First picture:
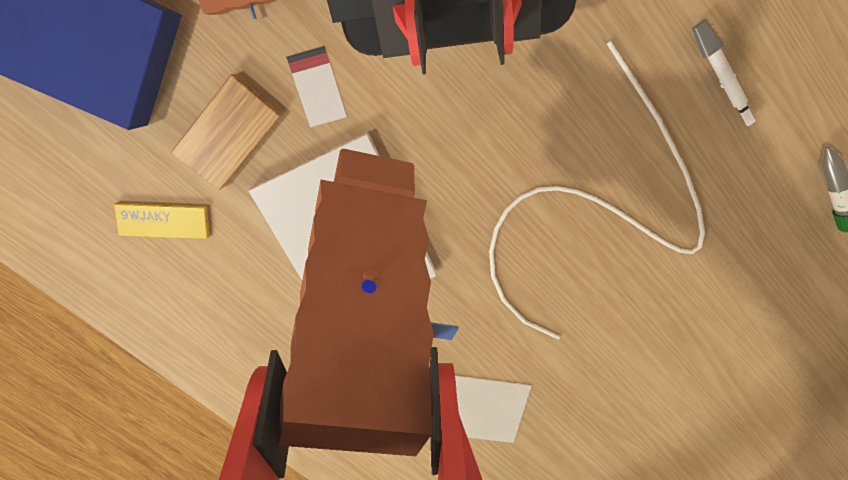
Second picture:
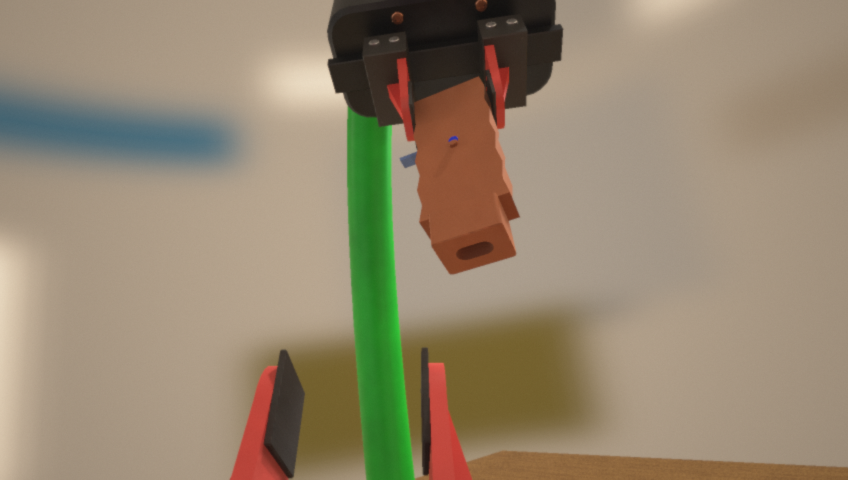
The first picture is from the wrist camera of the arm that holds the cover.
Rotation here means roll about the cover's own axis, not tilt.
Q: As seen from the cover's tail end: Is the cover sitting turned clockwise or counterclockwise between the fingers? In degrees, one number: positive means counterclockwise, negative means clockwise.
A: -16
